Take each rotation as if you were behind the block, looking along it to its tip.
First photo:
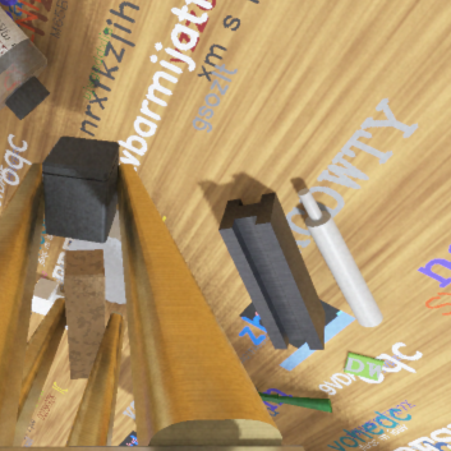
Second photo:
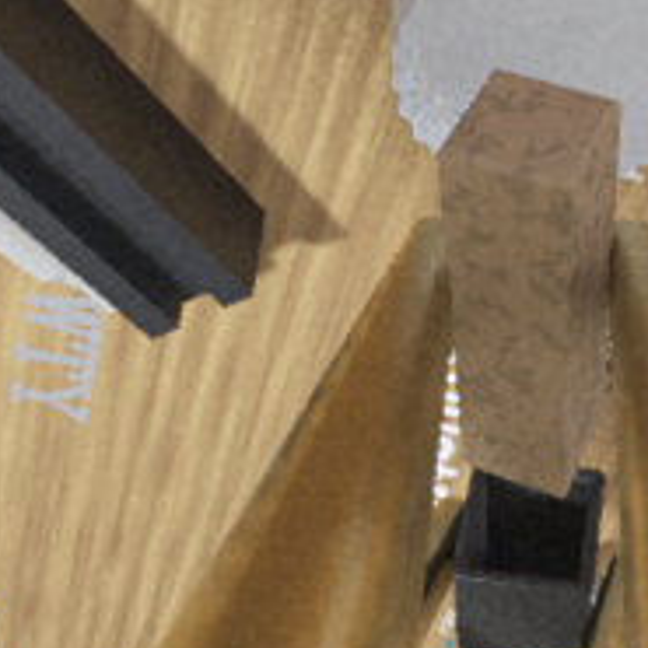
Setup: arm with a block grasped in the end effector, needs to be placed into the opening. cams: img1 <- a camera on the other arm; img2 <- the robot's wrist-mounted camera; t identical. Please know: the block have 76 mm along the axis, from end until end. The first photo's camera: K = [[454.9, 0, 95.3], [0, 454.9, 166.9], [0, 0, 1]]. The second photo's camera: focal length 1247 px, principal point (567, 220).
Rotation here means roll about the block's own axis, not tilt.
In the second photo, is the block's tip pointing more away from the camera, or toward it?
away
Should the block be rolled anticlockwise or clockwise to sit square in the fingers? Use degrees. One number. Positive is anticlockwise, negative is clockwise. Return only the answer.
+22
